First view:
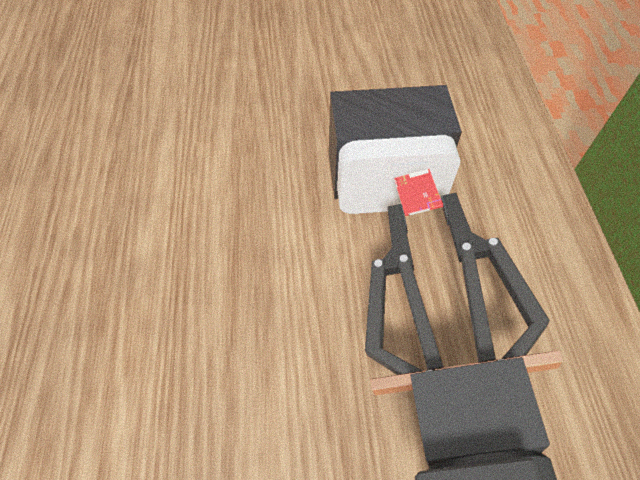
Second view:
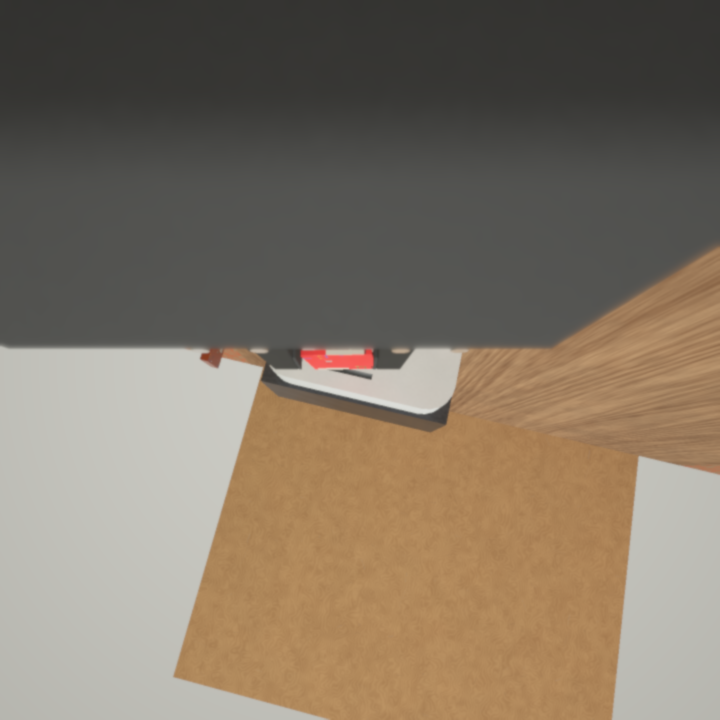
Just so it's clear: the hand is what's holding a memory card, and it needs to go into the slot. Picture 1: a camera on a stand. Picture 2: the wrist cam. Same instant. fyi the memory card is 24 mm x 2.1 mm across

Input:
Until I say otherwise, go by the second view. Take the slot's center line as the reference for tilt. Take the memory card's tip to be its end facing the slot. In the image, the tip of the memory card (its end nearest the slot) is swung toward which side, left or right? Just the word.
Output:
right
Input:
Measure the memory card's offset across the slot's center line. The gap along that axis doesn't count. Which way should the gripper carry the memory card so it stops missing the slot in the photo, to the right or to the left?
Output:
It should carry it to the left.
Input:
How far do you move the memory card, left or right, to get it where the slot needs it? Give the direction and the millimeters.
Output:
0.9 mm left
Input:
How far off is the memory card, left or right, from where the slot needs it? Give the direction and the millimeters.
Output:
0.9 mm right
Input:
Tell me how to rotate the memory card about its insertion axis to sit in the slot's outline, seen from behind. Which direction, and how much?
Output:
Clockwise, 13 degrees
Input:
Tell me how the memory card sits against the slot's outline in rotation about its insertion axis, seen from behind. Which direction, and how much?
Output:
Counterclockwise, 13 degrees
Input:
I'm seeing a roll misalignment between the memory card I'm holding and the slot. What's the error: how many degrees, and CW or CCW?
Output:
13° CCW
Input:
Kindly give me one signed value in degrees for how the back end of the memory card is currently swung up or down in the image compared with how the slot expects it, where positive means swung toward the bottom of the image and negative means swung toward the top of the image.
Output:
+4°
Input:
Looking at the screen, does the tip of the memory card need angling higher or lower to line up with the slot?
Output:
Lower
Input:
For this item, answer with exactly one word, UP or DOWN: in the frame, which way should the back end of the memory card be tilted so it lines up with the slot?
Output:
UP
